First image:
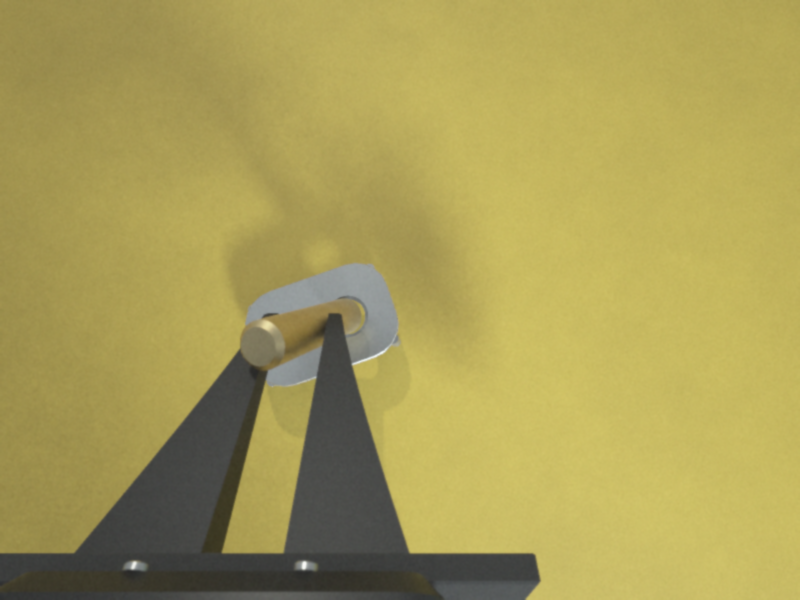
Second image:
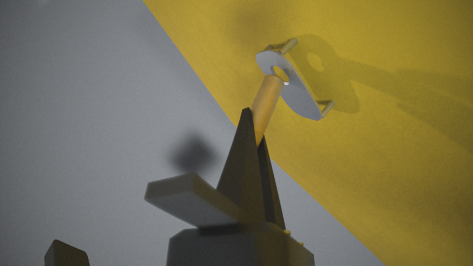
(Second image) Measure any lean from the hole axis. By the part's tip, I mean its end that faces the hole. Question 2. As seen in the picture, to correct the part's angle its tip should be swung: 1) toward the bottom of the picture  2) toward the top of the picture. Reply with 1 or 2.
1
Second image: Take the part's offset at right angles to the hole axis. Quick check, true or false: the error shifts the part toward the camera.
True
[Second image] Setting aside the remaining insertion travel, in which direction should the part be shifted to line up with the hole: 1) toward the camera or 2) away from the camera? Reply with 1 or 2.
2
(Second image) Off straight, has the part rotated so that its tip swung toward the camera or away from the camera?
Away from the camera
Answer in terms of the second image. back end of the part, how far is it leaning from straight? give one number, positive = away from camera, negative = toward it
-5°
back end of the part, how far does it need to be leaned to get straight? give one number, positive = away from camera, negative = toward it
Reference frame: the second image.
+5°
